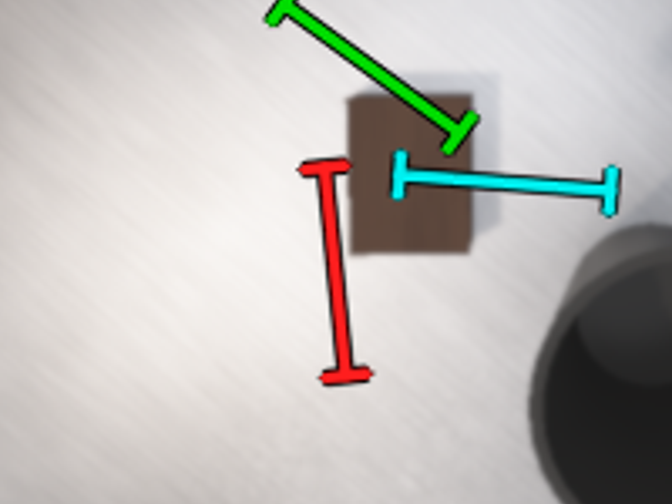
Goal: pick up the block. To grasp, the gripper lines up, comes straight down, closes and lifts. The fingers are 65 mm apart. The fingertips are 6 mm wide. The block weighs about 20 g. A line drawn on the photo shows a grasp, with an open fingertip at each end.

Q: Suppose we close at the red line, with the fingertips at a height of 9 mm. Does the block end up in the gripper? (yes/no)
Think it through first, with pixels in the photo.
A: Open fingertips: (324, 167) and (345, 375)
Way in: clear.
Between the pads: nothing. They close 4 mm to the side of it.
Answer: no
